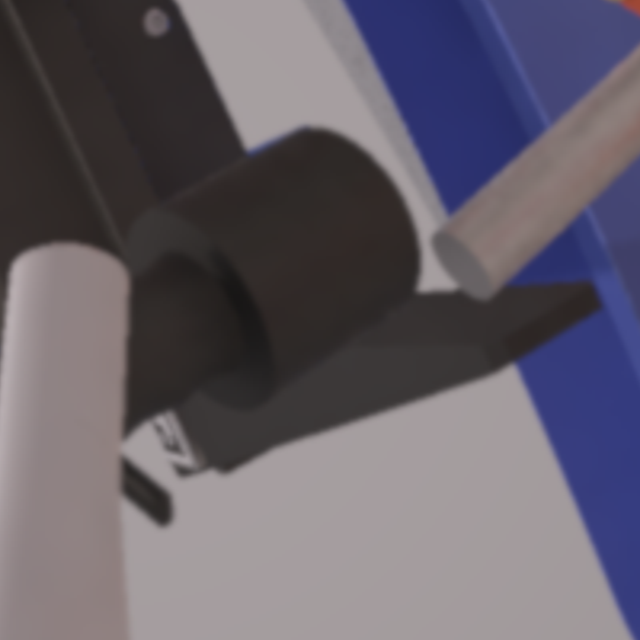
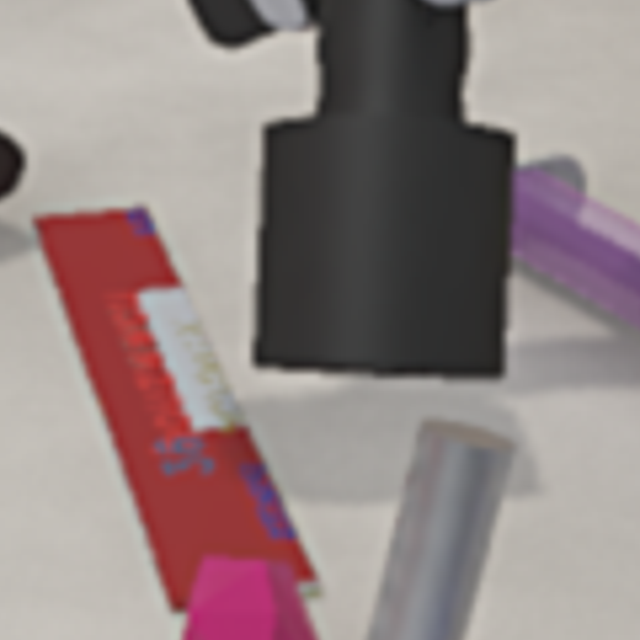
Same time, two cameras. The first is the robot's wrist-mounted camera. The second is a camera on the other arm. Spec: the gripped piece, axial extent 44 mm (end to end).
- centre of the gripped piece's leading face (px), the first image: [346, 220]
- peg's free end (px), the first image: [461, 265]
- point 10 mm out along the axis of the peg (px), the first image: [377, 340]
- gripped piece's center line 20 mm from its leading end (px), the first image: [170, 329]
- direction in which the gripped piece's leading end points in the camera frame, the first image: [0.79, -0.44, 0.43]
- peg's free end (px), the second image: [468, 434]
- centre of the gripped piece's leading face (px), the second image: [377, 374]
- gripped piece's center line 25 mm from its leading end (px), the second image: [394, 20]
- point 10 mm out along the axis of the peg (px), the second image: [501, 303]
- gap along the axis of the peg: 0.004 m
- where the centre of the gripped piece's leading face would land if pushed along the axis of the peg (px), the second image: [364, 427]
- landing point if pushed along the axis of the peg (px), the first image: [378, 193]

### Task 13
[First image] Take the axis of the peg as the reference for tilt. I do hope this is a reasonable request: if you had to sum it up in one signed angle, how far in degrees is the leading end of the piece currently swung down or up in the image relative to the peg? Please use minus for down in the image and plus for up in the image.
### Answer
-6°

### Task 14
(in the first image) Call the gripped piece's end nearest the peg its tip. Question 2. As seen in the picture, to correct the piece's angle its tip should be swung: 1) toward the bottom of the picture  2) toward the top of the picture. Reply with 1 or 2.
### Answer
2

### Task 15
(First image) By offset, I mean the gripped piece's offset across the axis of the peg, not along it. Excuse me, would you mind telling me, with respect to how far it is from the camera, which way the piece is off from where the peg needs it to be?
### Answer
Too far from the camera

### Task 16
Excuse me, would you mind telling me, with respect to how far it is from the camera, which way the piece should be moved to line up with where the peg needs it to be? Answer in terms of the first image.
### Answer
Nearer the camera

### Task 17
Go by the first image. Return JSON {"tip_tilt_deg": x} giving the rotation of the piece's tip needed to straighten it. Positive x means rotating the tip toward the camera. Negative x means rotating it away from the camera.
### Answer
{"tip_tilt_deg": 15}

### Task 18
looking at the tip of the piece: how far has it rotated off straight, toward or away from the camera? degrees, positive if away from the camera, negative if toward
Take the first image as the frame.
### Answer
+15°

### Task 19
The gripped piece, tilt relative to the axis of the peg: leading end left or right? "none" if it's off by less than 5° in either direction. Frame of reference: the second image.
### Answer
right

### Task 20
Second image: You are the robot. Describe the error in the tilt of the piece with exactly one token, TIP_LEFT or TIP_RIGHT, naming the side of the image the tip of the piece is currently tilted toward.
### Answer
TIP_RIGHT

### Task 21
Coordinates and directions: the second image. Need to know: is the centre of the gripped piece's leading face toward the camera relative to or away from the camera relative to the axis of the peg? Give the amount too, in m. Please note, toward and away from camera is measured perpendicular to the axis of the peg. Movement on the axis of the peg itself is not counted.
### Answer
toward, 0.007 m
